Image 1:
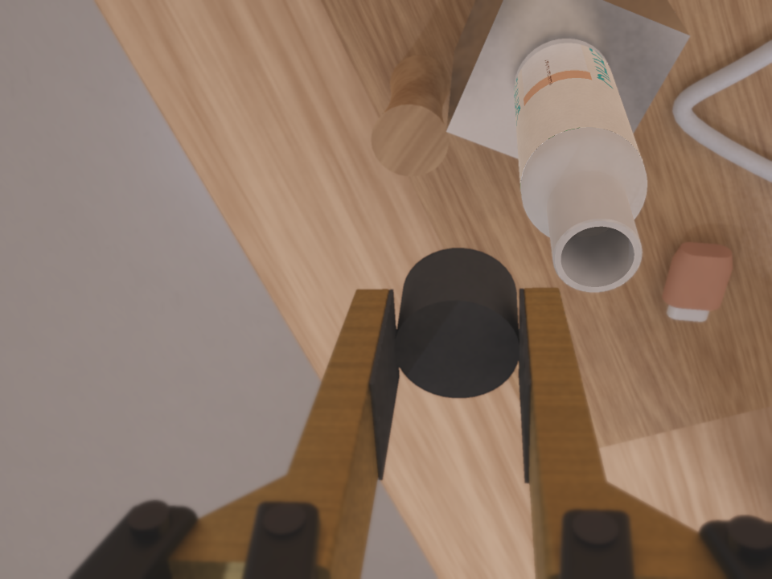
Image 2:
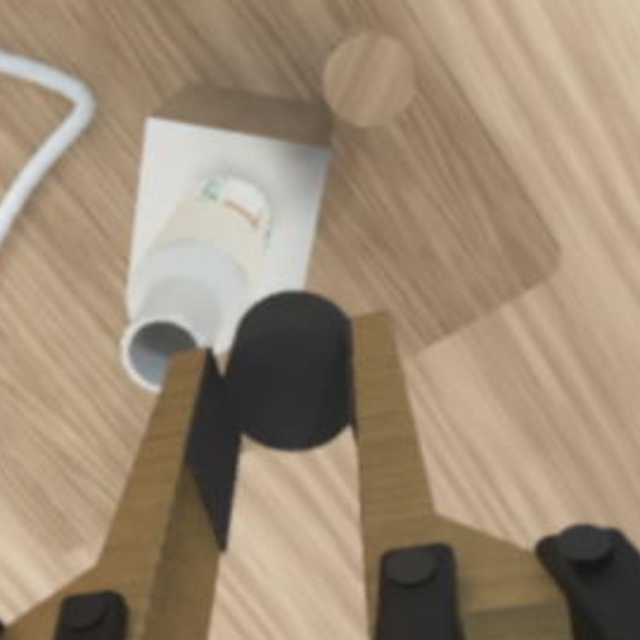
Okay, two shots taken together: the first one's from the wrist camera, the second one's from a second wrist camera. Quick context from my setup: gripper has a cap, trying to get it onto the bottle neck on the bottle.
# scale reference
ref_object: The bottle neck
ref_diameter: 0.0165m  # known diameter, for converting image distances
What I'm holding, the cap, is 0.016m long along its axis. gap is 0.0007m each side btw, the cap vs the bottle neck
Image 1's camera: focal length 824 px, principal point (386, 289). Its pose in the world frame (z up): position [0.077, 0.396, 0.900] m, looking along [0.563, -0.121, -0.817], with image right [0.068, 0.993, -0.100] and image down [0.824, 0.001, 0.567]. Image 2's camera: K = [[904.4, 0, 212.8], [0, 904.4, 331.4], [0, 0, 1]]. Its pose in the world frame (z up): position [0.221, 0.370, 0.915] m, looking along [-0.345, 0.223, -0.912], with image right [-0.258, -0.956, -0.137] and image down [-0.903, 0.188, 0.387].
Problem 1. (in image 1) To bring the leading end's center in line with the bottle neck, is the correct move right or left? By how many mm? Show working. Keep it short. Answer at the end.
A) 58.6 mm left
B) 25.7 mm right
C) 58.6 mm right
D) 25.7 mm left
Leading end at (459, 295), bottle neck at (597, 257)
Gap along the axis ≈ 11.0 mm
Pushed straight on, it lands at (460, 262)
Its miss has a component of 136.5 px left
Scale that way ≈ 5.31 px/mm
Offset = 136.5 / 5.31 = 25.7 mm
Answer: B
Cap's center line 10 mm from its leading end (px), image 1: (457, 328)
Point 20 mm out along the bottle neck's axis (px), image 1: (610, 320)
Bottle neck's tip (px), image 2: (164, 354)
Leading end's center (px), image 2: (295, 347)
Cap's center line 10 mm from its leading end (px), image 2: (291, 373)
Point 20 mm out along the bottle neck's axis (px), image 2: (141, 404)
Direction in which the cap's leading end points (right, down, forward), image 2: [0.14, -0.39, 0.91]
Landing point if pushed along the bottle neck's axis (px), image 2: (298, 323)
